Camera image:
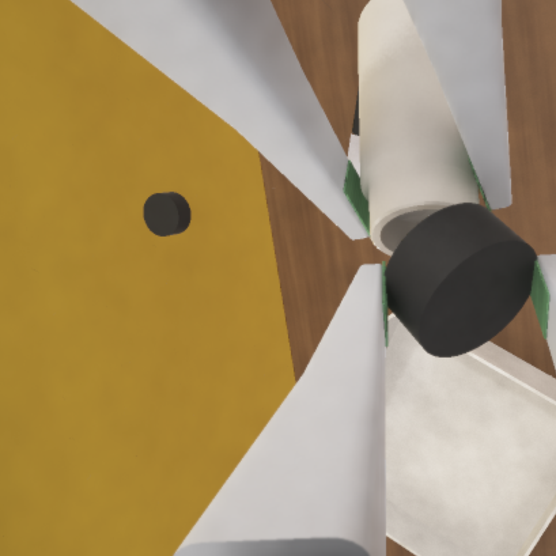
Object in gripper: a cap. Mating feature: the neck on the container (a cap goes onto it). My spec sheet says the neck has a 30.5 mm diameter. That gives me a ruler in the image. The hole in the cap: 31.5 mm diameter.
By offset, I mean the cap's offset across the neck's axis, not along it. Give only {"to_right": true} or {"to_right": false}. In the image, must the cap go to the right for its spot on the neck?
{"to_right": false}
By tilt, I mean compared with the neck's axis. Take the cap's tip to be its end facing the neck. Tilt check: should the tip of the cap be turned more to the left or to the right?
right
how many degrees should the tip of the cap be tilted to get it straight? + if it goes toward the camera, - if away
+15°
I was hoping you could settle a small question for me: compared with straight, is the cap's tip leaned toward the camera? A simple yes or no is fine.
No
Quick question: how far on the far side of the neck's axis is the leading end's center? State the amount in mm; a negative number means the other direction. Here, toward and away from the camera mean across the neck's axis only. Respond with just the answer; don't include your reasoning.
-2.8
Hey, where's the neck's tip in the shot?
(425, 235)
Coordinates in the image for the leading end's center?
(440, 262)
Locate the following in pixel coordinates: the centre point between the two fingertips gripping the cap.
(458, 277)
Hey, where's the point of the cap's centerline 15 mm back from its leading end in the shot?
(475, 296)
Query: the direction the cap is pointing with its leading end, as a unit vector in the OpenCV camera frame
[-0.52, -0.61, 0.60]
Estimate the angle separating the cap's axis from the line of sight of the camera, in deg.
54°
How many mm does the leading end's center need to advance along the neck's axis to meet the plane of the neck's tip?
10.3 mm
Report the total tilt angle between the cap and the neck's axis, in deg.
34°
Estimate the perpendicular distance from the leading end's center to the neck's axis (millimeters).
4.4 mm
